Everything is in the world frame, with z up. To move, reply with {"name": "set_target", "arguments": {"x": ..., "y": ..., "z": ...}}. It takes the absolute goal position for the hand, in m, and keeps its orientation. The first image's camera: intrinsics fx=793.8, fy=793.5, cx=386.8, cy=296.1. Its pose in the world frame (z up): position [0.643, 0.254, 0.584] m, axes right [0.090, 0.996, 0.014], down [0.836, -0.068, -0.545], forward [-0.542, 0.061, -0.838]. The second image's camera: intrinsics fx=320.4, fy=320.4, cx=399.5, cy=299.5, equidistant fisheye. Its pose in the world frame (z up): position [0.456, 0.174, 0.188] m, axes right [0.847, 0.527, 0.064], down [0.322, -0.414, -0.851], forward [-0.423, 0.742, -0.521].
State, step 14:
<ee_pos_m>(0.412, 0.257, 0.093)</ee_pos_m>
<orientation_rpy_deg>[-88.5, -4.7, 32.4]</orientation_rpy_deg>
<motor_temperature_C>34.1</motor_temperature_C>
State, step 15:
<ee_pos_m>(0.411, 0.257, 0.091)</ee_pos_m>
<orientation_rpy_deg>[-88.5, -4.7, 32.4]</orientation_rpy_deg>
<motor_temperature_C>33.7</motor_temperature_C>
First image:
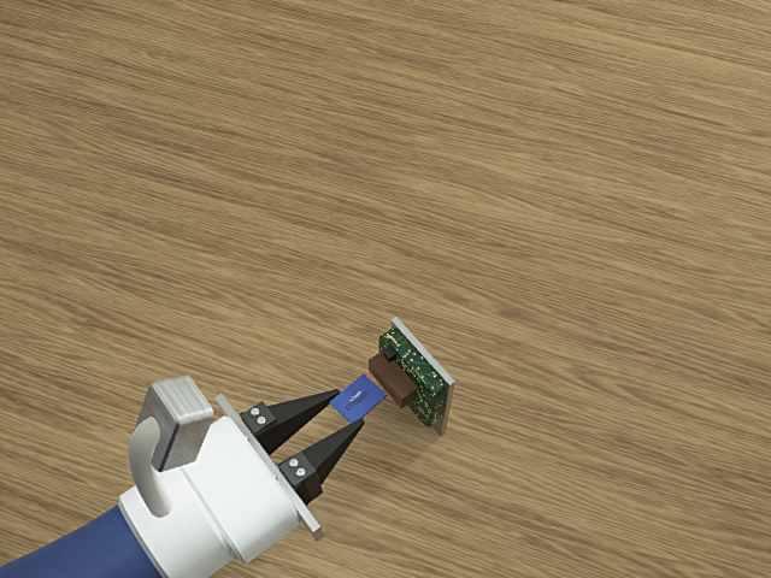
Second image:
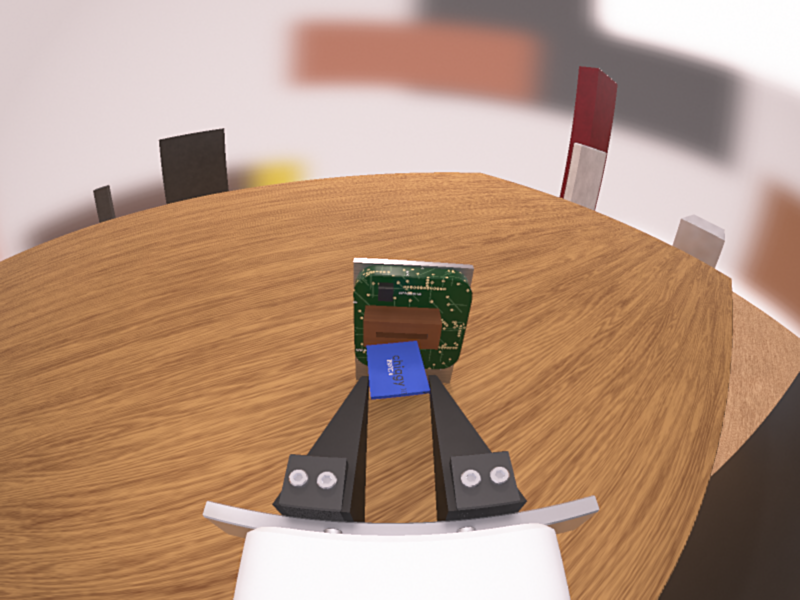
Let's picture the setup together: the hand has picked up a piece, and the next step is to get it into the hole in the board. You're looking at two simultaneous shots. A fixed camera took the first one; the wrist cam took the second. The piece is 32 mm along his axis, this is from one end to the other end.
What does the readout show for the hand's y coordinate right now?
0.257 m
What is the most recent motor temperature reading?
33.7 C
